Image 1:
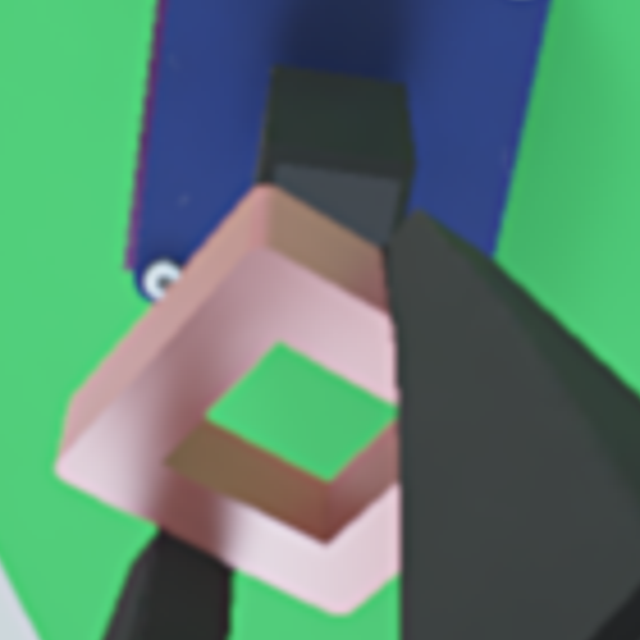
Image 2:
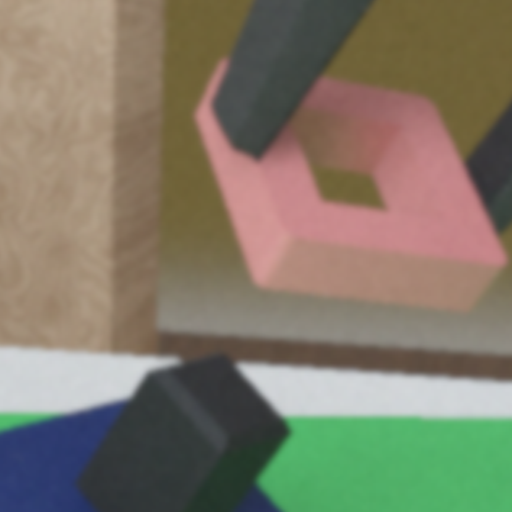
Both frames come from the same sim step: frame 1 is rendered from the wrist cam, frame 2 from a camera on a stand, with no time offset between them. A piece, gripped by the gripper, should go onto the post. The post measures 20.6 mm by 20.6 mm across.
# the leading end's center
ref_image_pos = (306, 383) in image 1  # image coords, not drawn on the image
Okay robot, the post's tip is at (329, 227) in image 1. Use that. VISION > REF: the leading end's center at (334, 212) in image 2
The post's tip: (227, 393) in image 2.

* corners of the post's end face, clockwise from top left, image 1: (277, 163), (401, 181), (379, 289), (259, 273)
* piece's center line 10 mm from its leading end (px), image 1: (304, 445)
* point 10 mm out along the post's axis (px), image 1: (329, 262)
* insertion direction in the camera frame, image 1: [0.01, -0.33, 0.94]
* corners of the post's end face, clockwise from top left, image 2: (166, 368), (226, 353), (285, 418), (227, 436)
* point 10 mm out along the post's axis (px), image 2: (255, 353)
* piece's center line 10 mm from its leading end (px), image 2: (361, 165)
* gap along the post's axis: 40 mm
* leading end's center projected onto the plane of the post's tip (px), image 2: (216, 383)
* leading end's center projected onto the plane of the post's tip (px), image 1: (309, 226)

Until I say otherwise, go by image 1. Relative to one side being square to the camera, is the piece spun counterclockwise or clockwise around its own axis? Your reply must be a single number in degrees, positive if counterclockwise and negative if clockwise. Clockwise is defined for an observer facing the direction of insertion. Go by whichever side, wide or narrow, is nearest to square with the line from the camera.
-34

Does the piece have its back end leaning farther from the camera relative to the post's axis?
yes

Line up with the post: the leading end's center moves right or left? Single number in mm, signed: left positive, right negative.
-3

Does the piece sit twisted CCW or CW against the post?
It sits twisted 27° CW.

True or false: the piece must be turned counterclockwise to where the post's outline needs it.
True
